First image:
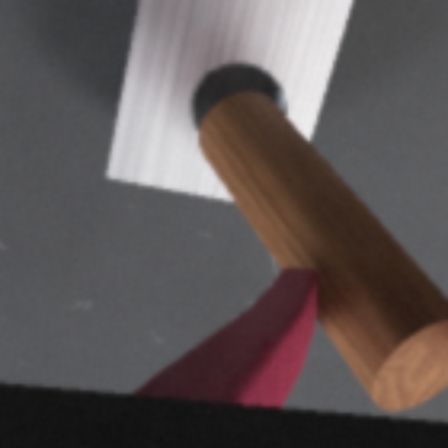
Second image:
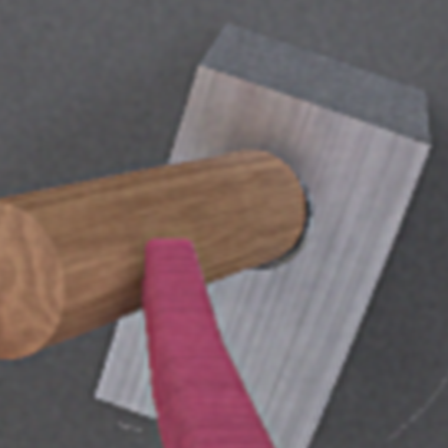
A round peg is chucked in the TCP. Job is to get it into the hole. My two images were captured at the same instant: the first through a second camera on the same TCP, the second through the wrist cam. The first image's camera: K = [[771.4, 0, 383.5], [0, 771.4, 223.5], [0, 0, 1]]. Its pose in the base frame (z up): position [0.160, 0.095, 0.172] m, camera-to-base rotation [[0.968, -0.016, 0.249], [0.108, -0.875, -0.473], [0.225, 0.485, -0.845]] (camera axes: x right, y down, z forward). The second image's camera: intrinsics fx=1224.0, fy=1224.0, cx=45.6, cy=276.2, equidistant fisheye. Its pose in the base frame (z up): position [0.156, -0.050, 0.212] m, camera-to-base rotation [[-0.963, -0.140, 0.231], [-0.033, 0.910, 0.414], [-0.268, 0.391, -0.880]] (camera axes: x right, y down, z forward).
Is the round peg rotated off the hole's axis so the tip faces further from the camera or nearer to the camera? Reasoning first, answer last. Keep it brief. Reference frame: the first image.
Tip at (241, 131)
50 mm back along its center line: (348, 268)
If it were straight, that would be at (261, 243)
The difference has a component of 51.4 px further from the camera
At about 4.72 px/mm, that's 51.4 / 4.72 = 10.9 mm
Its back end leans asin(10.9 / 50) = 13° that way, so its tip points nearer to the camera
Final answer: Nearer
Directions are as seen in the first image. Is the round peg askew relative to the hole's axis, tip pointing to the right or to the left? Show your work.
Tip at (241, 131)
50 mm back along its center line: (348, 268)
If it were straight, that would be at (261, 243)
The difference has a component of 84.4 px to the right
At about 5.62 px/mm, that's 84.4 / 5.62 = 15.0 mm
Its back end leans asin(15.0 / 50) = 17° that way, so its tip points to the left
Final answer: Left
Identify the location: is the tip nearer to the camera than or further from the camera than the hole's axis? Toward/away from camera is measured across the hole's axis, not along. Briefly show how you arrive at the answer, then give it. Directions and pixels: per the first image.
The first image: tip at (241, 131), hole at (239, 108)
The second image: tip at (253, 206), hole at (254, 214)
Let g be the gap along the axis, d the offset away from the first image's camera, and s the offset to the right in the first image
s ≈ -0.6 mm
In the first image it looks 5.1 mm out along the axis: 0.36 g + 0.93 d = 5.1
In the second image it looks -1.3 mm out along the axis: 0.36 g - 0.86 d + 0.35 s = -1.3
Solving: g = 5.2 mm, d = 3.5 mm
Final answer: Further
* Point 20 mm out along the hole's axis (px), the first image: (246, 143)
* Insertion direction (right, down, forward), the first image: [-0.23, -0.48, 0.85]
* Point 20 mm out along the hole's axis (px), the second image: (241, 255)
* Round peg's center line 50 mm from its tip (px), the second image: (105, 249)
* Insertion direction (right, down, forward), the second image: [0.27, -0.39, 0.88]
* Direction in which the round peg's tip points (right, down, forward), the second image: [0.57, -0.17, 0.81]
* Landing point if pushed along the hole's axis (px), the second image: (256, 196)
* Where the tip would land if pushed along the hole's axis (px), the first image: (239, 123)
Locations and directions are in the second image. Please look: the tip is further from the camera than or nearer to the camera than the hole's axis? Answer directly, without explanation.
Nearer
